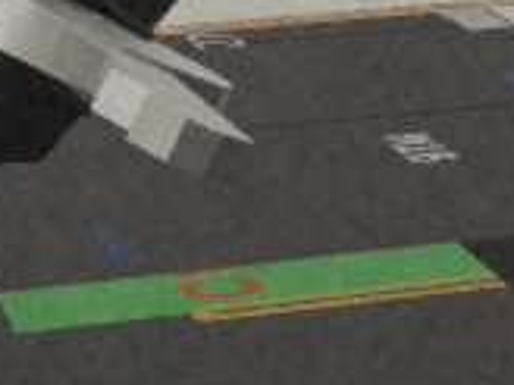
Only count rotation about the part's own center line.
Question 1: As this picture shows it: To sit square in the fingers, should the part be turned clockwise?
yes
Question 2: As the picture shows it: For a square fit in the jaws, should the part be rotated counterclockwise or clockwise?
clockwise
